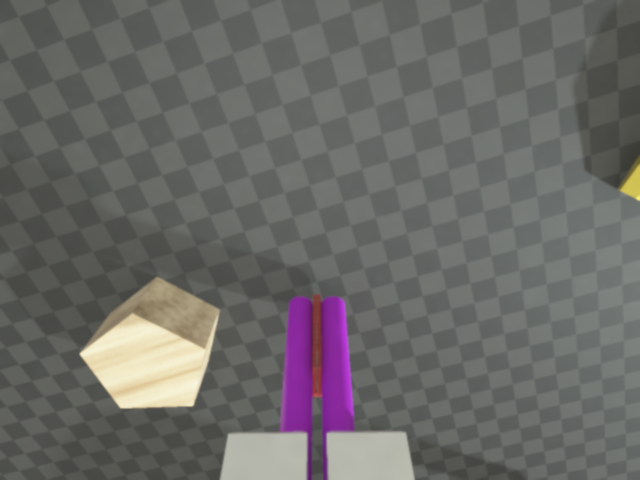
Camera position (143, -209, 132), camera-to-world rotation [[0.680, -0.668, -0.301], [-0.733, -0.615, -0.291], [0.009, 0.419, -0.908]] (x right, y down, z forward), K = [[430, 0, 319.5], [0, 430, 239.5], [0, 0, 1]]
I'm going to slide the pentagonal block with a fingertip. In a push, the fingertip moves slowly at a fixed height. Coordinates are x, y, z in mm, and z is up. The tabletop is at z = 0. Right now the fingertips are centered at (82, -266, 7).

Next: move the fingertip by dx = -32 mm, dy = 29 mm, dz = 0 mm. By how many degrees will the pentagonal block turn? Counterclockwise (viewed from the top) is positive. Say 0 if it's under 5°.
15

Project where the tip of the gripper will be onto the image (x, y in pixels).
(191, 317)
